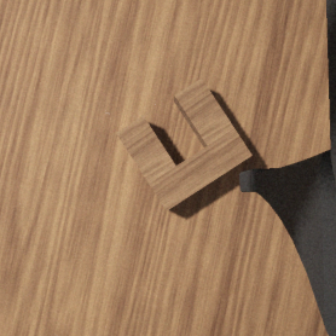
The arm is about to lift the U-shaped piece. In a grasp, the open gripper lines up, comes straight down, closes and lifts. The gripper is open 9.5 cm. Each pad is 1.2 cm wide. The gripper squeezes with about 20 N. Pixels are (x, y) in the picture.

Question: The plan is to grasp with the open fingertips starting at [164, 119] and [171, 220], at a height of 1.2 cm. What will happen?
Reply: It's held firmly, and lifts cleanly.
